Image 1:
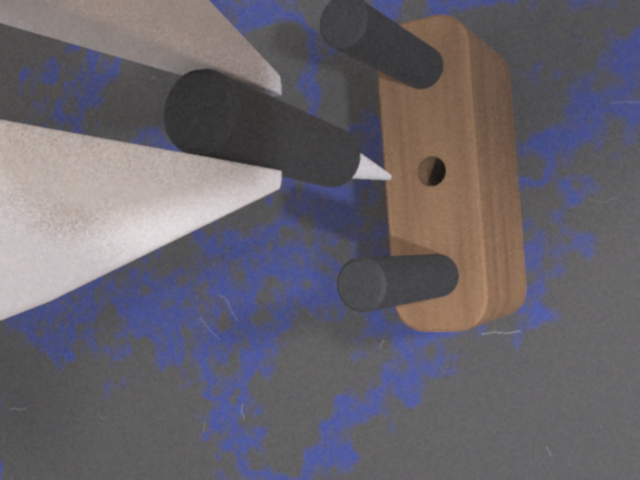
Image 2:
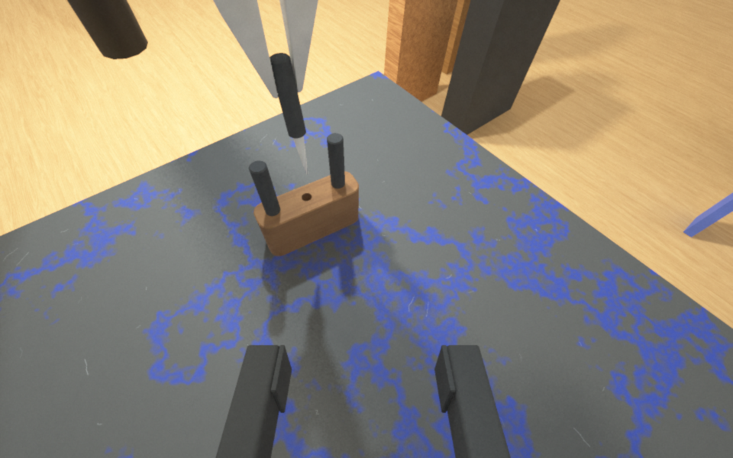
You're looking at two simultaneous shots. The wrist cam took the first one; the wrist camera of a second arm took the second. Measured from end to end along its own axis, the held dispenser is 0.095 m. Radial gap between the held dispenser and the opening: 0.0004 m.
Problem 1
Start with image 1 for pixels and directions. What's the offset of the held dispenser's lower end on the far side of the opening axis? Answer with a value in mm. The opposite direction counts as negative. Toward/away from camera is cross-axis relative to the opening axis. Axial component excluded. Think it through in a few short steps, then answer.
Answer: Image 1: tip at (388, 176), opening at (431, 171)
Image 2: tip at (307, 173), opening at (306, 197)
Let g be the gap along the axis, d the offset away from image 1's camera, and s the offset downward in image 1
s ≈ 4.2 mm
In image 1 it looks 11.0 mm out along the axis: 0.36 g + 0.93 d - 0.02 s = 11.0
In image 2 it looks 19.0 mm out along the axis: 0.64 g - 0.77 d - 0.03 s = 19.0
Solving: g = 30.2 mm, d = 0.2 mm
=> +0.2
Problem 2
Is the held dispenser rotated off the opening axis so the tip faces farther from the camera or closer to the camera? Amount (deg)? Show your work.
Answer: If it were straight, the held dispenser would be seen about 25° from end-on
It's seen about 19° from end-on
Its rear end leans 25 - 19 = 6° closer to the camera, so its tip points farther from the camera
=> farther, 6 degrees
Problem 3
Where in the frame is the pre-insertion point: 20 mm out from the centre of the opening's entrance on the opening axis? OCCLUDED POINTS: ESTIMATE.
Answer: (406, 165)
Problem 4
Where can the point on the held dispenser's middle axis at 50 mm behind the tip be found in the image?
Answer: (315, 151)
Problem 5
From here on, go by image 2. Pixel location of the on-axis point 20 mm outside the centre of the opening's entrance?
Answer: (303, 182)
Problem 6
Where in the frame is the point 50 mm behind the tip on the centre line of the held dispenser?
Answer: (294, 121)
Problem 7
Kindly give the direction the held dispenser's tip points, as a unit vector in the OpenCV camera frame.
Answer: [0.05, 0.61, 0.79]
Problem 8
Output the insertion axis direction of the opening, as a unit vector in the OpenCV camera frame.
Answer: [-0.02, 0.54, 0.84]
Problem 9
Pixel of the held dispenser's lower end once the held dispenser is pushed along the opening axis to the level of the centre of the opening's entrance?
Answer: (311, 196)
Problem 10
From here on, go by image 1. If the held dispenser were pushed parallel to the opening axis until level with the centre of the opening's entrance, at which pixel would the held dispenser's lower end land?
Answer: (427, 184)
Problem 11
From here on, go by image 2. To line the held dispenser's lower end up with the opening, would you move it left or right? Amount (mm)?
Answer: left, 4.2 mm
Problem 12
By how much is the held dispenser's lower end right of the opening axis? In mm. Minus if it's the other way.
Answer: +4.2
